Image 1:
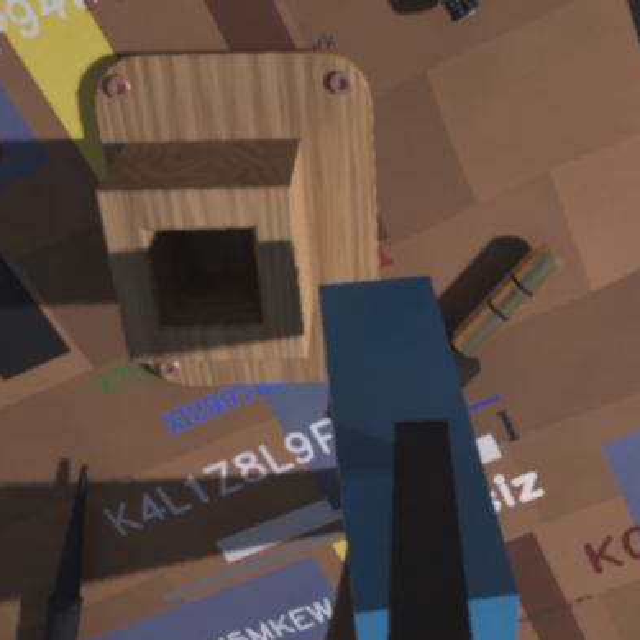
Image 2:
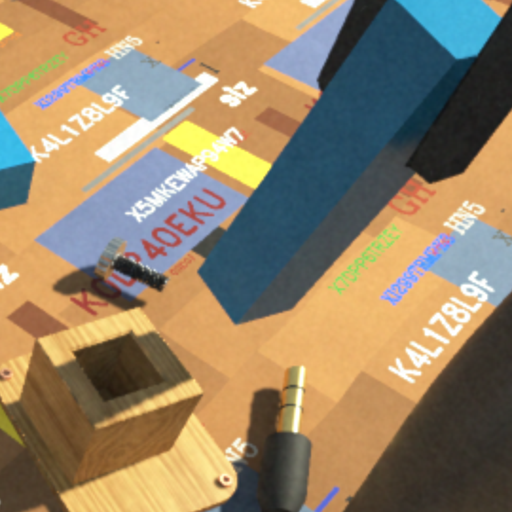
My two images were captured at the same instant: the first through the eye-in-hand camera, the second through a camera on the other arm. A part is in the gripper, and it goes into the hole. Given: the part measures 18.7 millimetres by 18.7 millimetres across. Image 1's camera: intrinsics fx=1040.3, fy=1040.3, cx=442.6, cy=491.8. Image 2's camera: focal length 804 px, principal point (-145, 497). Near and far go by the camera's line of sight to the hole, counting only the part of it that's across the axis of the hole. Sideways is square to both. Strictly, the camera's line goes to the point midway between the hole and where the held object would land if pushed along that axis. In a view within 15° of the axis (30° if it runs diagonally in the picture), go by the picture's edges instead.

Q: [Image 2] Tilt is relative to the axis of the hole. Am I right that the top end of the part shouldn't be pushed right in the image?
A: Yes
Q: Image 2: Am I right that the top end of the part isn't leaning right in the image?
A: No
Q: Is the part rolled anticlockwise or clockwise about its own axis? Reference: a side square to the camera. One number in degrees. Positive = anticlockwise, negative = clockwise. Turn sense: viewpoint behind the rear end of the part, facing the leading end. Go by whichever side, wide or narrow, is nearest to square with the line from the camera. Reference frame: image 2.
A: -29
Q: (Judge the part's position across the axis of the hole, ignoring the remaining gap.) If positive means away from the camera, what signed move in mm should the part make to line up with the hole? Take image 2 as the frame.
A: -23.1 mm
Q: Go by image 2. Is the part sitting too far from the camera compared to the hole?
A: Yes
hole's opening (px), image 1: (206, 280)
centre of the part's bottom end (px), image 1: (377, 328)
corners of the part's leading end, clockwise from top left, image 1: (317, 284), (430, 275), (432, 368), (327, 378)
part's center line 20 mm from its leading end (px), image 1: (390, 396)
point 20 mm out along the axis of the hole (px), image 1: (190, 329)
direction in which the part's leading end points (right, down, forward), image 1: [-0.15, -0.65, 0.75]
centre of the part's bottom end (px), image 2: (244, 290)
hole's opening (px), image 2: (118, 364)
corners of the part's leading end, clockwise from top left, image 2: (196, 271), (252, 257), (291, 309), (235, 325)
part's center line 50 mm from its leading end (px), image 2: (373, 128)
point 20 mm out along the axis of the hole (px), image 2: (139, 314)
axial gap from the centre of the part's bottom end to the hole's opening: 18.3 mm
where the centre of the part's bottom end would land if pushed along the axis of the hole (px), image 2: (217, 337)
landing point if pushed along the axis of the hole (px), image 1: (377, 284)
